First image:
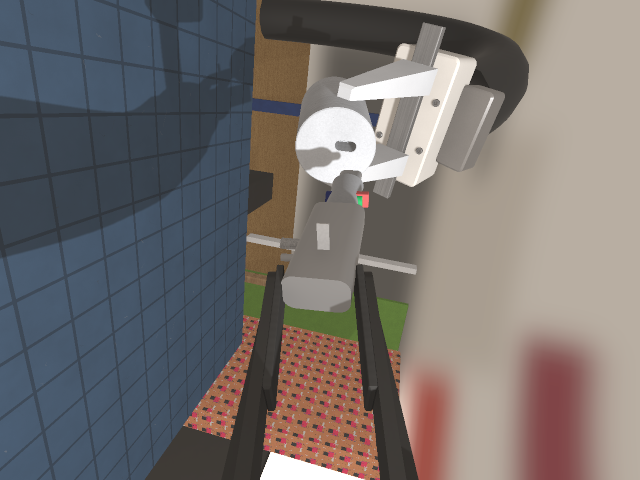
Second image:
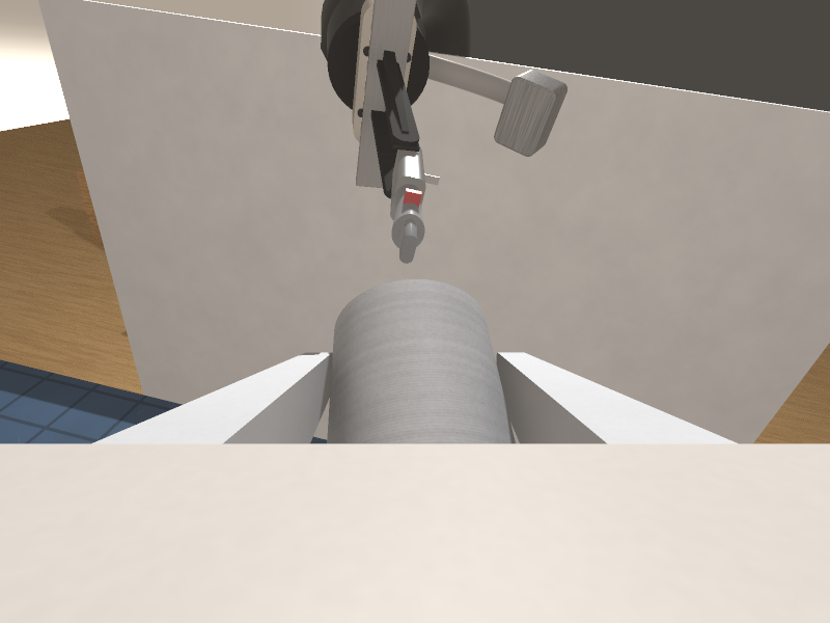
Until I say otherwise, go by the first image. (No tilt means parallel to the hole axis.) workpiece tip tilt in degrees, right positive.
9.2
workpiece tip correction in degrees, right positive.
-9.2
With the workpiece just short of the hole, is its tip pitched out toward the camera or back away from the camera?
Back away from the camera
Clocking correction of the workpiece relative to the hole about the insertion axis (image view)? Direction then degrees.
CW 10.1 deg
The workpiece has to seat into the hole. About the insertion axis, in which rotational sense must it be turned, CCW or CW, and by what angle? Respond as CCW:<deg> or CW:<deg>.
CW:10.1
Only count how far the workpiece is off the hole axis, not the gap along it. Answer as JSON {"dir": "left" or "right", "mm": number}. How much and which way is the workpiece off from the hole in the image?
{"dir": "right", "mm": 1.1}
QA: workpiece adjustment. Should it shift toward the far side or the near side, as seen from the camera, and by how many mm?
Near side, 1.2 mm
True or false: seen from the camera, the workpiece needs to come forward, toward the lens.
True
